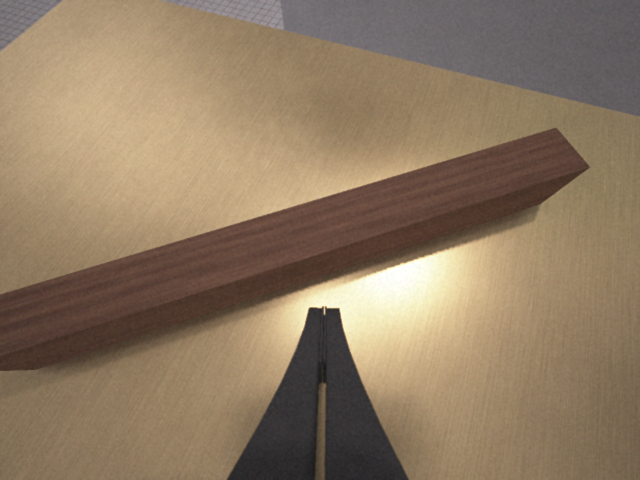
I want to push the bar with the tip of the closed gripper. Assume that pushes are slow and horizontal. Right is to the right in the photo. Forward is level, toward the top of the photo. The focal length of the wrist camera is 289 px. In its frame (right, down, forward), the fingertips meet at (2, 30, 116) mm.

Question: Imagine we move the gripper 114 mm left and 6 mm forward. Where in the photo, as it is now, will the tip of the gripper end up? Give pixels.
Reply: (52, 301)

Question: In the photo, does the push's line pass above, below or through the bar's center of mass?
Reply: Below it

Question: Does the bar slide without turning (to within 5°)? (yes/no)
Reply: no
